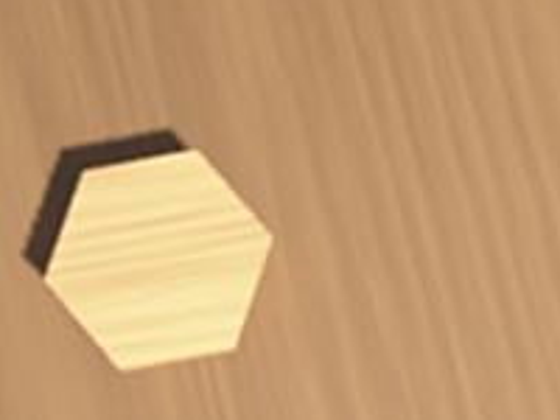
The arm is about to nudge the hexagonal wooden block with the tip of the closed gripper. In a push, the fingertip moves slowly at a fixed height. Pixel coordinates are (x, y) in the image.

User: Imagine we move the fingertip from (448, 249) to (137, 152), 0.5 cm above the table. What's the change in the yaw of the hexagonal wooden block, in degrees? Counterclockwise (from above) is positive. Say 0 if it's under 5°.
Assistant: 56
